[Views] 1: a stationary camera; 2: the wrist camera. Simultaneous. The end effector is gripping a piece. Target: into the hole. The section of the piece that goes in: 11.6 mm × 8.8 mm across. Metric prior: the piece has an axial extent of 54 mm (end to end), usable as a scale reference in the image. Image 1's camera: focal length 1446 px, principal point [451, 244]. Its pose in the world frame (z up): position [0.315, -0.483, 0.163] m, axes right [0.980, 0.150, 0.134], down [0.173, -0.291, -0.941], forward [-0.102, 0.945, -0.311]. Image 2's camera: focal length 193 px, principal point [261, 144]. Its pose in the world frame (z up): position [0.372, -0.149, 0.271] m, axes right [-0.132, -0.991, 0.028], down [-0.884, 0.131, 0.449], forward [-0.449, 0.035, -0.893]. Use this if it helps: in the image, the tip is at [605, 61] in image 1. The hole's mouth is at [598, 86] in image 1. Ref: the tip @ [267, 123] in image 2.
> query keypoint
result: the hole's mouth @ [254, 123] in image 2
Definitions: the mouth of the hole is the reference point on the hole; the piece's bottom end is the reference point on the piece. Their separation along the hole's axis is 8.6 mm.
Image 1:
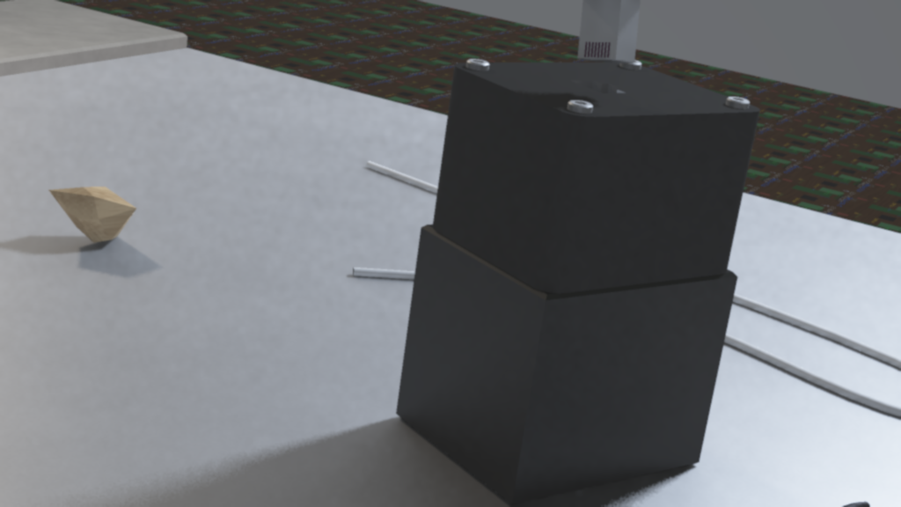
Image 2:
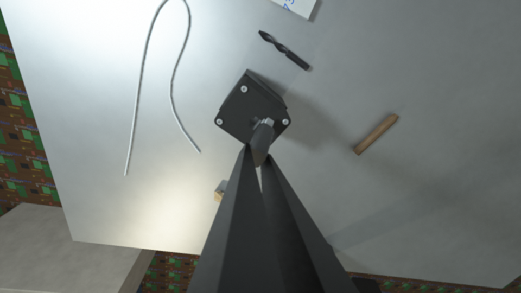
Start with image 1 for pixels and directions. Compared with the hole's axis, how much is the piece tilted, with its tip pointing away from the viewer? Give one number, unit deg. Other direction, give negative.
-14

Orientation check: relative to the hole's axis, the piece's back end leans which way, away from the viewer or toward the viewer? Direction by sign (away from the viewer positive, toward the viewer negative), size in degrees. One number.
14
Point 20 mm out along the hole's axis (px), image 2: [254, 131]
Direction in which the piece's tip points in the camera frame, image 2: [0.20, -0.54, 0.82]

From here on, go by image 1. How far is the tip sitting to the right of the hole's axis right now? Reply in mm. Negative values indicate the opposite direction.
0.8
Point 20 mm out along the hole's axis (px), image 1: [612, 4]

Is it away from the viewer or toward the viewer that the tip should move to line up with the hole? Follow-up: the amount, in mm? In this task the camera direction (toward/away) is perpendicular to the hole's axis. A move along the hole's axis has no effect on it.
Away, 12.4 mm
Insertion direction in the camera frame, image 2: [-0.03, -0.45, 0.89]
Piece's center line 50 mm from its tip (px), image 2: [255, 155]
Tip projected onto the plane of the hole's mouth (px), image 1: [599, 97]
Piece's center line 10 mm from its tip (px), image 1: [609, 17]
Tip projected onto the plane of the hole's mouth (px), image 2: [267, 120]
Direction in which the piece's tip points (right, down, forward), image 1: [-0.09, 0.99, 0.07]
